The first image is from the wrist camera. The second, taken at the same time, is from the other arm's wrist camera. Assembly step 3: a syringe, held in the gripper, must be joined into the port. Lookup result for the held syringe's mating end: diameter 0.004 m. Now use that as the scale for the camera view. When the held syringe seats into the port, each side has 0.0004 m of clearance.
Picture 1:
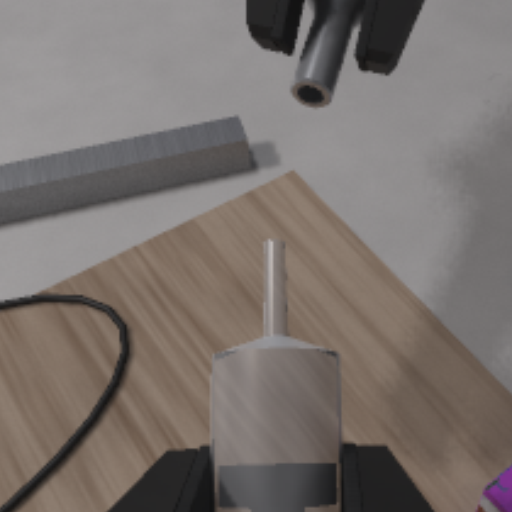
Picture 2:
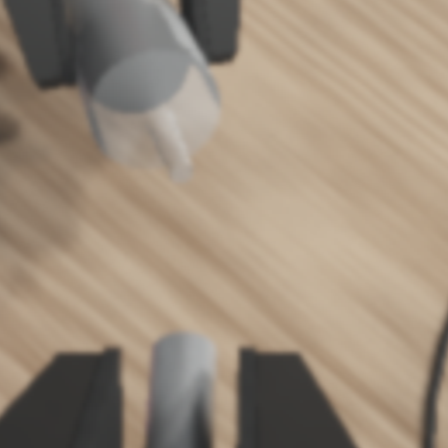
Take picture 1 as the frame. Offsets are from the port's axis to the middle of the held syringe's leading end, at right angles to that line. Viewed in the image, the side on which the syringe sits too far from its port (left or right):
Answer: Right

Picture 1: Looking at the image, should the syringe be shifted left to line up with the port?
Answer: Yes

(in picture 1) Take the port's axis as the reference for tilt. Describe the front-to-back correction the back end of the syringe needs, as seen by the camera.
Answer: Leaning toward the camera

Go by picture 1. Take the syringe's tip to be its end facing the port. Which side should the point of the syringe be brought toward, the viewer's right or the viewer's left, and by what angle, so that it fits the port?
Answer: The viewer's right, 17°

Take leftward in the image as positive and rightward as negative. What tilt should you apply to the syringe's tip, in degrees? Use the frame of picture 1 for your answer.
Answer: -17°
